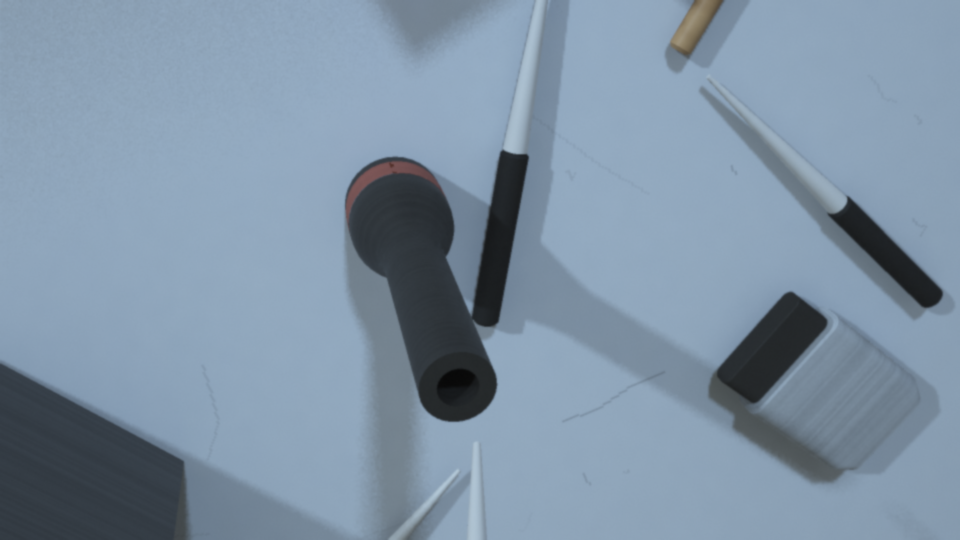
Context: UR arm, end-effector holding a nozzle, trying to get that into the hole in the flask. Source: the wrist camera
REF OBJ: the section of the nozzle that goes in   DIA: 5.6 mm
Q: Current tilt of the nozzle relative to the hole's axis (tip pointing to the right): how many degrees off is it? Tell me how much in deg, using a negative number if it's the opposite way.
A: 14.3
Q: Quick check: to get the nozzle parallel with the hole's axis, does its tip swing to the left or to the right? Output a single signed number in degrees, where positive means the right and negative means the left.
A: -14.3
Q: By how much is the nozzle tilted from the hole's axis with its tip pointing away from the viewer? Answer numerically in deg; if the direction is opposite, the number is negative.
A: -11.5
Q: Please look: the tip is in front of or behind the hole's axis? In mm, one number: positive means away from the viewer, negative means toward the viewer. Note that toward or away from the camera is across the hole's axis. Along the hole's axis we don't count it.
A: 2.3
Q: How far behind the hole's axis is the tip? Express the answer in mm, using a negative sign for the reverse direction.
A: 2.3
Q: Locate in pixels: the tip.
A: (476, 444)
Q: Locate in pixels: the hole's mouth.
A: (458, 387)
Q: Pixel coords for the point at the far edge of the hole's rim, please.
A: (464, 404)
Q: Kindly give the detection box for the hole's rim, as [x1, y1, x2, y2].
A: [436, 368, 479, 406]
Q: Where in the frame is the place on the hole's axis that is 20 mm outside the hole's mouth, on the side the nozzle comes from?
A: (484, 462)
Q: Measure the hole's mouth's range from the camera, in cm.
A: 15.1 cm
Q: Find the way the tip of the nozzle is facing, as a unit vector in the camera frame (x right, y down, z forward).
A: [0.00, -0.62, 0.78]
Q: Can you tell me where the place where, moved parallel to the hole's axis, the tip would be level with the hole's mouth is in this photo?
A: (461, 400)
